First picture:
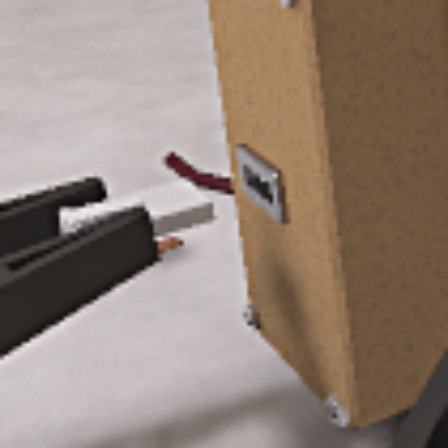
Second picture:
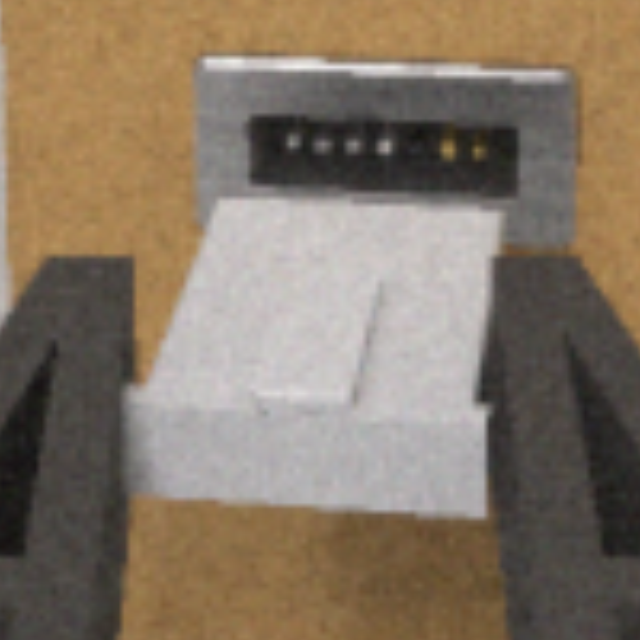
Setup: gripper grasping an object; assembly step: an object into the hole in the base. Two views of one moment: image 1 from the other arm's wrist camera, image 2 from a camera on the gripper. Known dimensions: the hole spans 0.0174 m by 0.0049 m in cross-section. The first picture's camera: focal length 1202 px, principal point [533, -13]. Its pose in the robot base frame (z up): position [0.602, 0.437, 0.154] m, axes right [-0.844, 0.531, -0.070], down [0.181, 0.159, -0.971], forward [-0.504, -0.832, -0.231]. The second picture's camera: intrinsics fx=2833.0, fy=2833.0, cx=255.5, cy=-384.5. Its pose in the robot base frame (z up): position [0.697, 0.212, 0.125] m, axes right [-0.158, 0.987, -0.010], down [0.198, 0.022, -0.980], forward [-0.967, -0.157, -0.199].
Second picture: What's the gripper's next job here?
It's lined up and straight, so push it straight in.
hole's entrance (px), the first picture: [257, 183]
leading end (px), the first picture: [201, 199]
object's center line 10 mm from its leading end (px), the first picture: [154, 212]
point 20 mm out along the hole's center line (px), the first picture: [167, 209]
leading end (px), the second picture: [360, 237]
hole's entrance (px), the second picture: [382, 156]
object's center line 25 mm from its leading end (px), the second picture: [307, 439]
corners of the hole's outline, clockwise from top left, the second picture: [247, 114], [520, 126], [519, 198], [248, 185]
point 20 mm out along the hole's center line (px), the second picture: [349, 291]
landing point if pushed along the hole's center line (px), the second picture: [381, 155]
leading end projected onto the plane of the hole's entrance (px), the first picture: [257, 183]
